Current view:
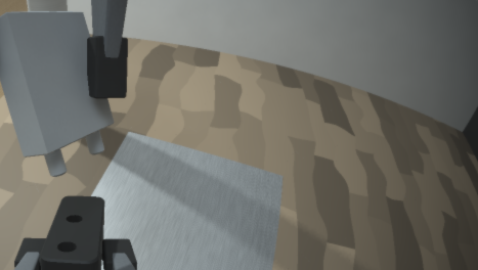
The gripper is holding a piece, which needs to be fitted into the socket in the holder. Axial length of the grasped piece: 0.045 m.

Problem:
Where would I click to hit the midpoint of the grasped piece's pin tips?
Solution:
[79, 163]

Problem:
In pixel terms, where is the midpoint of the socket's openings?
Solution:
[70, 231]

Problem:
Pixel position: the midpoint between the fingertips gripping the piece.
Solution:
[43, 98]

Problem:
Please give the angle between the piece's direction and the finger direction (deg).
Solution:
17

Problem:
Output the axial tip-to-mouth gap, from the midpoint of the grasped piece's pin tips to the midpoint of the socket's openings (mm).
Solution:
23.6

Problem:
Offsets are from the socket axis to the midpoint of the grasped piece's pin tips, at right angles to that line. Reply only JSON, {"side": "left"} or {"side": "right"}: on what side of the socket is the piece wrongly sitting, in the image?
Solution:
{"side": "right"}

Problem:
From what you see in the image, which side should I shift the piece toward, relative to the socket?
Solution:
The left

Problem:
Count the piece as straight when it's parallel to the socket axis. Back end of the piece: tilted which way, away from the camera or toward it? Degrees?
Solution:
Away from the camera, 4°

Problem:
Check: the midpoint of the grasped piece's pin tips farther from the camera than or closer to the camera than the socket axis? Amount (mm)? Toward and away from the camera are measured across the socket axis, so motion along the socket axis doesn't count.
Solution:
0.2 mm closer

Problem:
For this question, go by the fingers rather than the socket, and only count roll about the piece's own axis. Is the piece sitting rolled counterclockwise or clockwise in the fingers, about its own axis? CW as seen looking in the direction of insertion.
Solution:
counterclockwise

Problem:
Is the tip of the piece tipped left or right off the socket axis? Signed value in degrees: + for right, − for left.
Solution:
+15

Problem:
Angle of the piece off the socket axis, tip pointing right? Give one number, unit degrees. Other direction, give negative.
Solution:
+15

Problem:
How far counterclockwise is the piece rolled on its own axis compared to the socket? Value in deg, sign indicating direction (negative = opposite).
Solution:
-33
